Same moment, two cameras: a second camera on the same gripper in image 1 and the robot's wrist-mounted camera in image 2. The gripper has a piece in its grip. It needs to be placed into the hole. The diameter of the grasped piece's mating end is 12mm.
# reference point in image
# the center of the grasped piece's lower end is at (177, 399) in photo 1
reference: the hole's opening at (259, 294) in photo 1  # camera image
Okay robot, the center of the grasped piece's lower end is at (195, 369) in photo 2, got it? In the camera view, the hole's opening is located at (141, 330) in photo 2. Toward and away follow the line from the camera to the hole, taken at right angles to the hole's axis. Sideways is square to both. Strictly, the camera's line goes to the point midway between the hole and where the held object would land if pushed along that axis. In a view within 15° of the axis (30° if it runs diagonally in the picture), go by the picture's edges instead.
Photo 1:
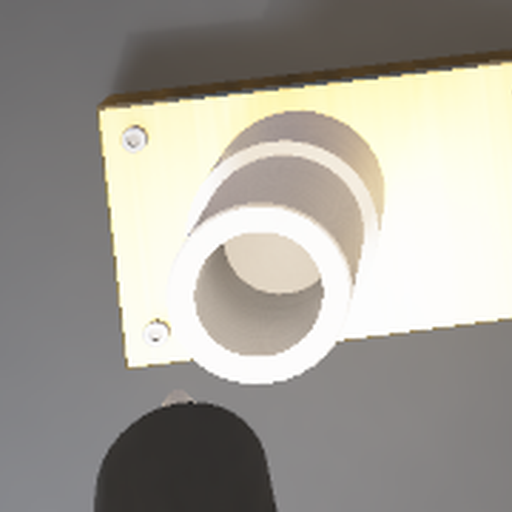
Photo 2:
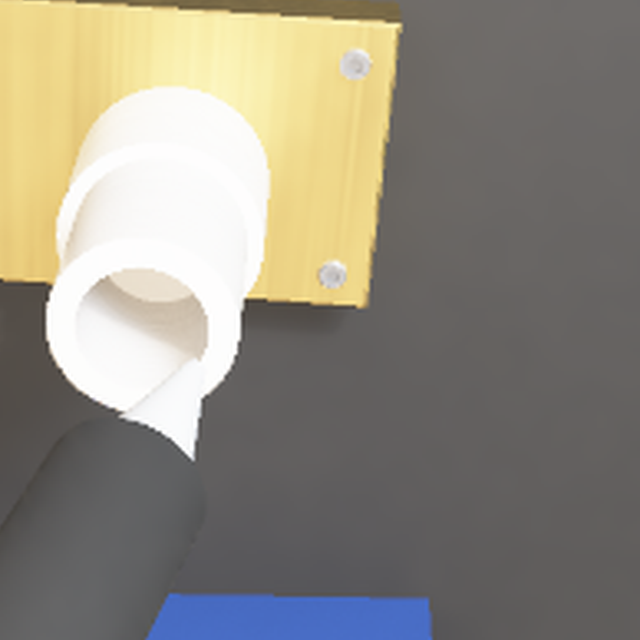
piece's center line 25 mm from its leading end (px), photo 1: (183, 486)
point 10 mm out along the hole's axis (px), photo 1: (247, 322)
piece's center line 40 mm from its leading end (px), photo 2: (75, 577)
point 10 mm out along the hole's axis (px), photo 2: (133, 370)
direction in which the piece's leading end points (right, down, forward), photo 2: [0.31, -0.55, 0.77]
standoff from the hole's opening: 18.1 mm
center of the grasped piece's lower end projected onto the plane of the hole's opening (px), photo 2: (205, 295)
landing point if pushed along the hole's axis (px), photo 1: (204, 341)

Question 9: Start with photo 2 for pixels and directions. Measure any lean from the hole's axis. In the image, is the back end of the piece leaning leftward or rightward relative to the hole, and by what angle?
Leftward, 12°

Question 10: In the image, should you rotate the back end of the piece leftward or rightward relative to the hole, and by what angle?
Rightward, 12°

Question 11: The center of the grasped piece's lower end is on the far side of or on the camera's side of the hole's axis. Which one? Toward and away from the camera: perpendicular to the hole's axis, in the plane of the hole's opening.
camera's side

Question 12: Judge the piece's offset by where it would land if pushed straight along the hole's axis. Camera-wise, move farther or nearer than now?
Farther

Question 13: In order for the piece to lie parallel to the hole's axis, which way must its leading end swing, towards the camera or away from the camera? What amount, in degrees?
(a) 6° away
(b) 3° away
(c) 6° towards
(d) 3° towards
b

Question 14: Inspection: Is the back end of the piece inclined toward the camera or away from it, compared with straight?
The back end is inclined 3° away from the camera.

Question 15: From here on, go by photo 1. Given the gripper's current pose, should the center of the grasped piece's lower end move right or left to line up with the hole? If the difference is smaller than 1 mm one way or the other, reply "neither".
right

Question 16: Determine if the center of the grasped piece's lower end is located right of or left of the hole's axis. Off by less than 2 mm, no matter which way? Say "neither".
left

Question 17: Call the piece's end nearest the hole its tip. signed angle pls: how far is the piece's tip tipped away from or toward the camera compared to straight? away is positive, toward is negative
+7°

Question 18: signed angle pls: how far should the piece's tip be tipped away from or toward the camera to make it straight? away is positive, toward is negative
-7°
